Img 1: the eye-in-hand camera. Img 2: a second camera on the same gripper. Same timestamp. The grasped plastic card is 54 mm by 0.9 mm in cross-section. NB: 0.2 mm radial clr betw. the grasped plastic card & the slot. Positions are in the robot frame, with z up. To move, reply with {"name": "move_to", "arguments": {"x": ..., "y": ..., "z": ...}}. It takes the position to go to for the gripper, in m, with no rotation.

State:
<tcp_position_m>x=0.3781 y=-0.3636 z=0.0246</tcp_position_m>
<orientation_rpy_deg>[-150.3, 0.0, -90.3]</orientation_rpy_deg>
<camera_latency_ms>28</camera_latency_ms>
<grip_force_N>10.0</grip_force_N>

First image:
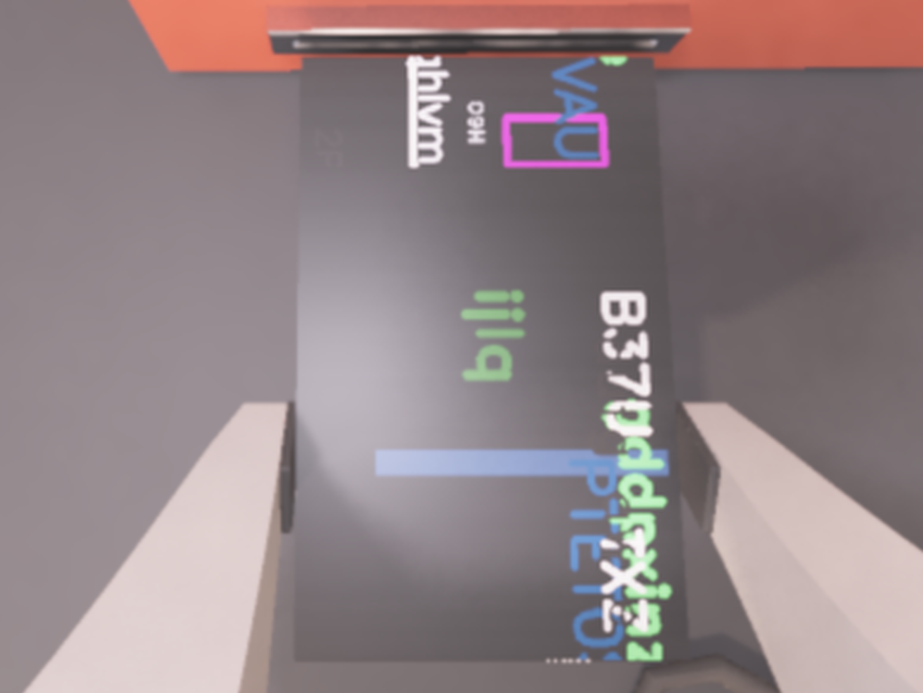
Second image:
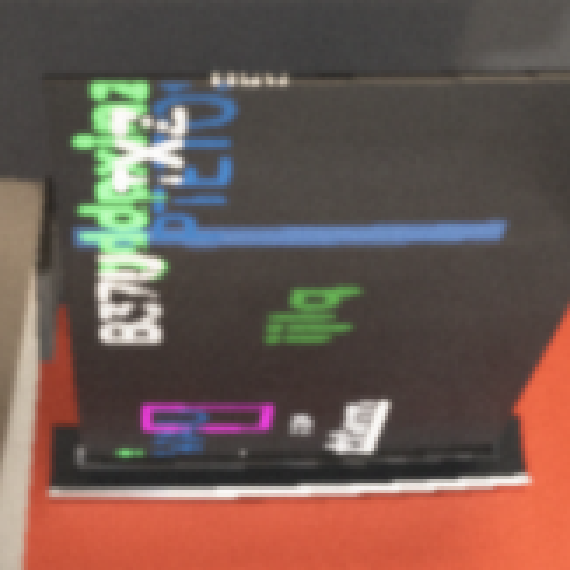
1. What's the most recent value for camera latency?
28 ms
